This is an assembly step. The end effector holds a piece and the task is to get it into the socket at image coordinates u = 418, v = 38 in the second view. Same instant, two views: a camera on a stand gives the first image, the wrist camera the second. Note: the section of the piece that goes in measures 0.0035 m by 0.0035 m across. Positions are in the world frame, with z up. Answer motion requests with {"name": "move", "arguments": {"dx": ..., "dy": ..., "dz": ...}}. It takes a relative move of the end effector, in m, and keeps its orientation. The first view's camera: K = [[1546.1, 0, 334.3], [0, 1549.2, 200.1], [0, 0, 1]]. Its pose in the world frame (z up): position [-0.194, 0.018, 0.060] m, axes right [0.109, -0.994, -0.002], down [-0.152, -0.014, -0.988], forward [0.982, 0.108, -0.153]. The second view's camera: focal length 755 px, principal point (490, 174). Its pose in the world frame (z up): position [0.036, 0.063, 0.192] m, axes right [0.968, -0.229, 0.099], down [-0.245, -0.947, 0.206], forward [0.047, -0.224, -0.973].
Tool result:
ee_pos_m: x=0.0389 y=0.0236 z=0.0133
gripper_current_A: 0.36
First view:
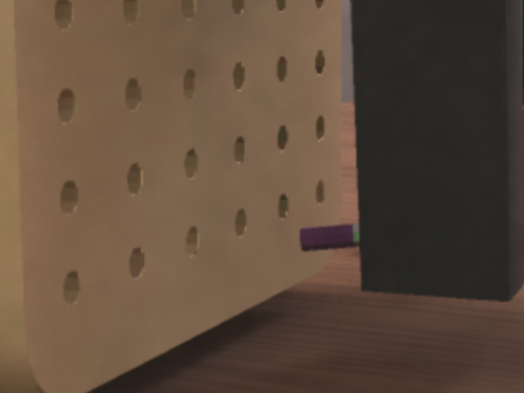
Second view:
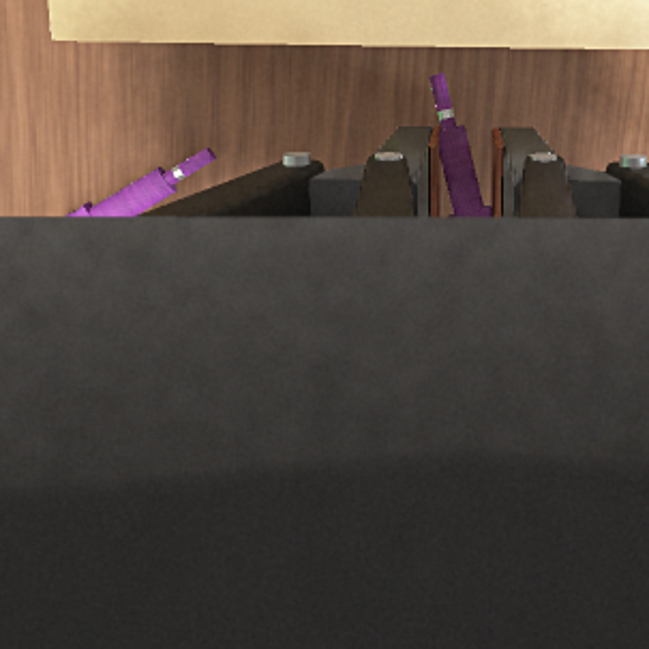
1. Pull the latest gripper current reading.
0.36 A

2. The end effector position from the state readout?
x=0.0389 y=0.0236 z=0.0133
